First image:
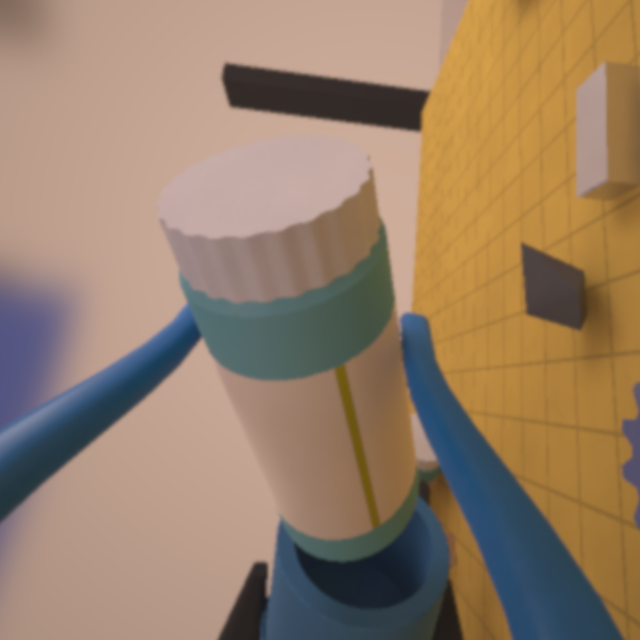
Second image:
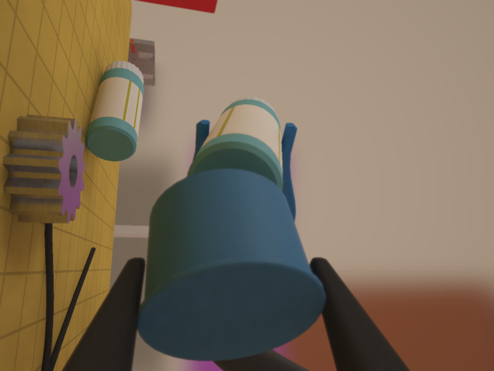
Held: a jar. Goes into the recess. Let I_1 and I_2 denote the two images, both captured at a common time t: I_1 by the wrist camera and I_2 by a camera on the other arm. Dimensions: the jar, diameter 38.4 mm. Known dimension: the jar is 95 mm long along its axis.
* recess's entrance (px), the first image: (364, 537)
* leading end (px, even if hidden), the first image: (349, 488)
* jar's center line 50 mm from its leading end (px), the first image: (315, 362)
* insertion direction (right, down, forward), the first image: [-0.15, 0.94, 0.32]
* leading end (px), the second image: (233, 190)
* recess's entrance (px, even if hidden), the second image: (220, 222)
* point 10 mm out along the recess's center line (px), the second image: (218, 202)
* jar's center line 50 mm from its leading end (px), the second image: (244, 148)
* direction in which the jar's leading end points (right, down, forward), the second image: [-0.08, 0.43, -0.90]
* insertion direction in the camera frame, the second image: [0.15, 0.67, -0.73]
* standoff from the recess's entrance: 15.9 mm
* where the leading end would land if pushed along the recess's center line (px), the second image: (239, 220)
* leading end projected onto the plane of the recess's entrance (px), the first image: (341, 531)
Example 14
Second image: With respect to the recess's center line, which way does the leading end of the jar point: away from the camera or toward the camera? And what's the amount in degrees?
toward, 18°
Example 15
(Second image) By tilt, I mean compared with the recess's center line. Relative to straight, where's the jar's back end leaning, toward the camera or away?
It's leaning away from the camera.
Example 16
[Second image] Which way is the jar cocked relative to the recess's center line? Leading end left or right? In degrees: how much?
left, 12°
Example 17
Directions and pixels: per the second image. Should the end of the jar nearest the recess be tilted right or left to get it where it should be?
right
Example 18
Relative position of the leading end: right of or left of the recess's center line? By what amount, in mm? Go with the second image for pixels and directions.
right, 6.5 mm
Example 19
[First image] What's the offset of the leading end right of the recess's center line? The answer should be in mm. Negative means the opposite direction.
-6.5
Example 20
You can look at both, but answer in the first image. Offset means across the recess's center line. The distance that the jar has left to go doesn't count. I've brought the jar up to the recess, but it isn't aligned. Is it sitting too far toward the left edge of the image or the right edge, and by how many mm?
The left edge, 6.5 mm
